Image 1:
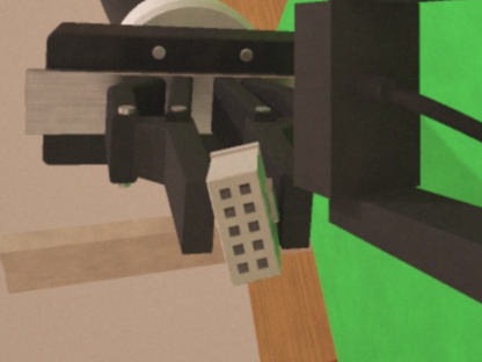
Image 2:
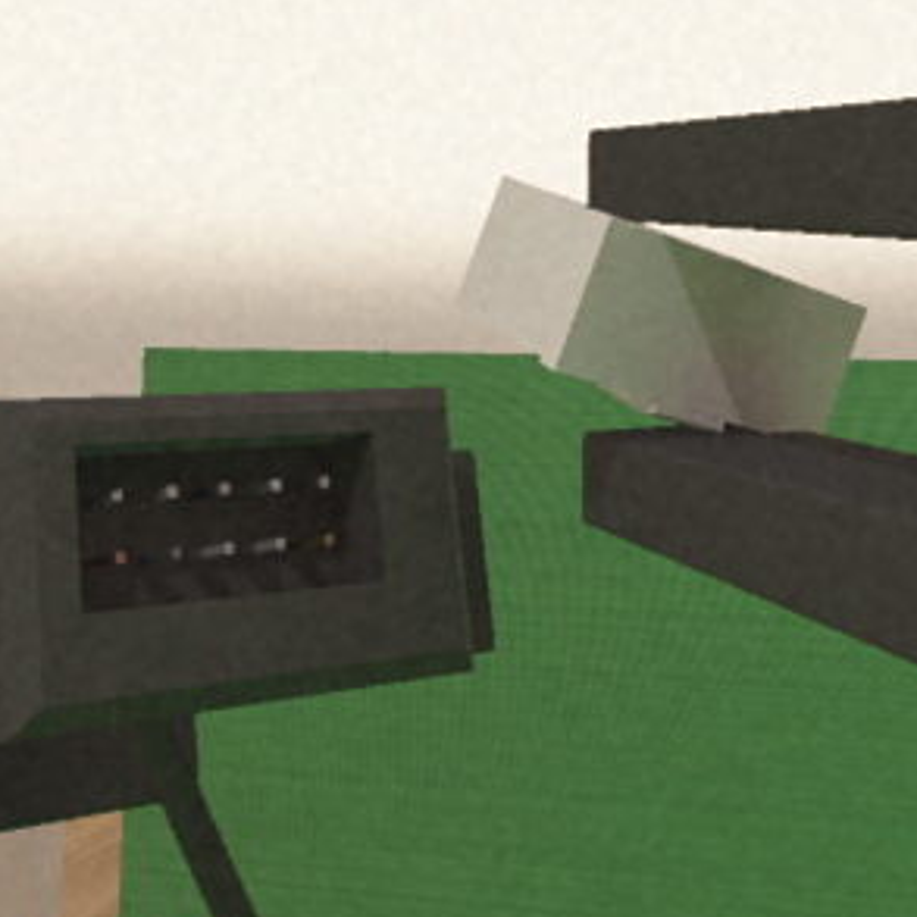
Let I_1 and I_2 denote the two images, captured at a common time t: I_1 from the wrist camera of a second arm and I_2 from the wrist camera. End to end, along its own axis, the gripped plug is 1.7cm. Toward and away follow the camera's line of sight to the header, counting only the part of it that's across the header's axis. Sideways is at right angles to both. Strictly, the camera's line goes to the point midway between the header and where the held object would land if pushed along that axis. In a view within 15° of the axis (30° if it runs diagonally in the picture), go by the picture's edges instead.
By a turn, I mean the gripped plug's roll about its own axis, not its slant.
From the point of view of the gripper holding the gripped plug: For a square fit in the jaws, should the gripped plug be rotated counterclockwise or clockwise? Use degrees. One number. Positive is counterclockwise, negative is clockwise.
16

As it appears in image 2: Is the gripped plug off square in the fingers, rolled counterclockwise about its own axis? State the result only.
No
